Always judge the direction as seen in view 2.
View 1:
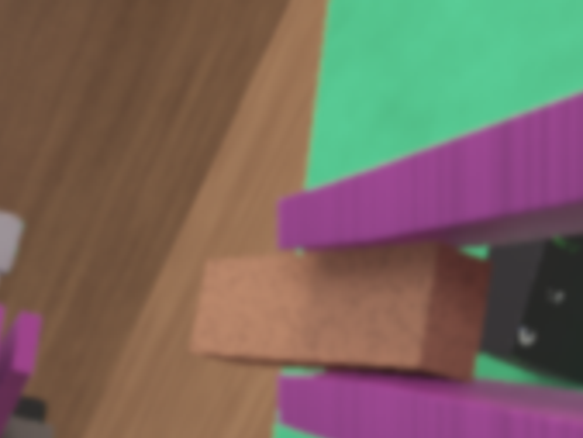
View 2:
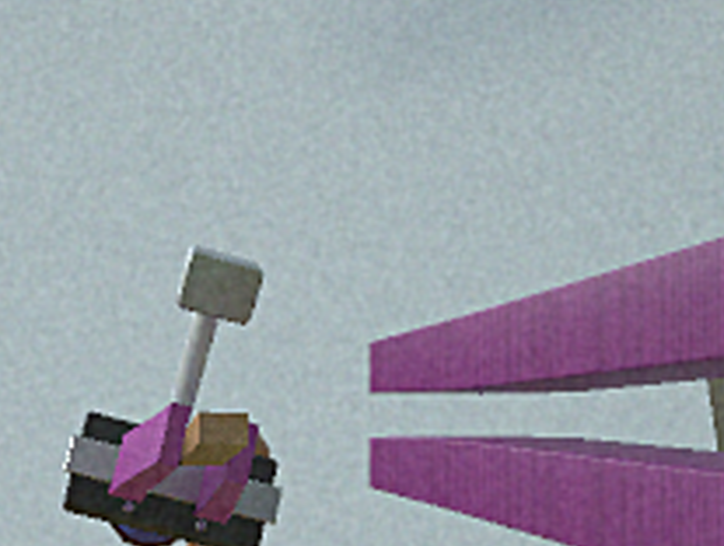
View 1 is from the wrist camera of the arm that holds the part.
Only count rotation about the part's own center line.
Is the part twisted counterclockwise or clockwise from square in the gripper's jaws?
Counterclockwise
